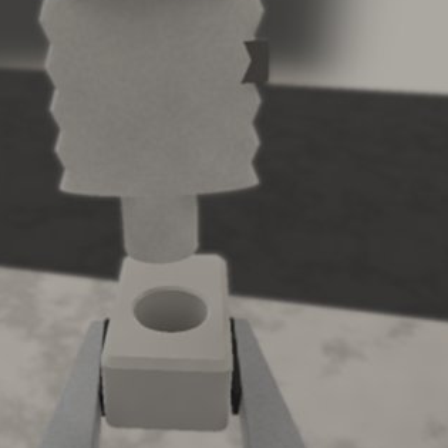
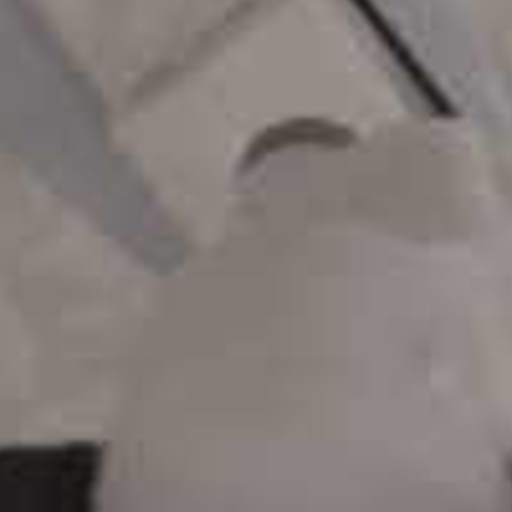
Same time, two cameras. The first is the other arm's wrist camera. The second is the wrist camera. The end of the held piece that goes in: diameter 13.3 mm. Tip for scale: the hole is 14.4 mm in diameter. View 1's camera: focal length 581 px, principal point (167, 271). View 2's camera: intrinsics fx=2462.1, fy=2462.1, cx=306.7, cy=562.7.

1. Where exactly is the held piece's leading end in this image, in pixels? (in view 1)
(161, 249)

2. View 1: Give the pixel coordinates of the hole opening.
(170, 307)

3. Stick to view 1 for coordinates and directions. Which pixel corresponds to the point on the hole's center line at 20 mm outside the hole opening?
(171, 214)

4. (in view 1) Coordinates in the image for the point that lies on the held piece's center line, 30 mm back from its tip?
(153, 76)

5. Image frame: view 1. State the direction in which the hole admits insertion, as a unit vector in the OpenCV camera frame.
[0.00, 0.85, 0.53]

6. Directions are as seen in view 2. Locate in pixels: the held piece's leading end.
(307, 220)

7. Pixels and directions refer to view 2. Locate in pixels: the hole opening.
(309, 200)

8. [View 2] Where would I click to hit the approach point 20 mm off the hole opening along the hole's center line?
(285, 255)

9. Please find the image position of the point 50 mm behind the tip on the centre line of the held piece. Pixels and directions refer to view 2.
(307, 440)

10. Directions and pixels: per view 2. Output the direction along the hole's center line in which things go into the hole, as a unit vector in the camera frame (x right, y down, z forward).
[0.10, -0.36, 0.93]

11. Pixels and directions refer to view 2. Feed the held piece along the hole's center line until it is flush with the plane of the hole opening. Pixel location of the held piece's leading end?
(321, 185)

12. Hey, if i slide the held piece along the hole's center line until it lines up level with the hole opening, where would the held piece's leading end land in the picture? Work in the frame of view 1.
(161, 308)

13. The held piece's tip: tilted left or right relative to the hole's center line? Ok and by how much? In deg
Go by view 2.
left, 5.7 degrees

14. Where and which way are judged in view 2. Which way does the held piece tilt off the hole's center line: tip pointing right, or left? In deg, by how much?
left, 5.7 degrees

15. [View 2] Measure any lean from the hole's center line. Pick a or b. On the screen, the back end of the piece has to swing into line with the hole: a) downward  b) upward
b

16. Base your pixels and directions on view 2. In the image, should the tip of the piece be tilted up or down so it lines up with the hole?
down

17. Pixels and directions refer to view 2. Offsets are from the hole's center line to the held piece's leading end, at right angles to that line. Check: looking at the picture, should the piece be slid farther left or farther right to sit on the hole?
Farther left

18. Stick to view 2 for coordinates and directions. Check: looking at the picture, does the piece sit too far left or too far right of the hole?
Too far right

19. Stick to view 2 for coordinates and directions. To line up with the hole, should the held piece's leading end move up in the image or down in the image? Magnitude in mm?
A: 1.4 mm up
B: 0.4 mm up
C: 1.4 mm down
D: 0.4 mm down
C
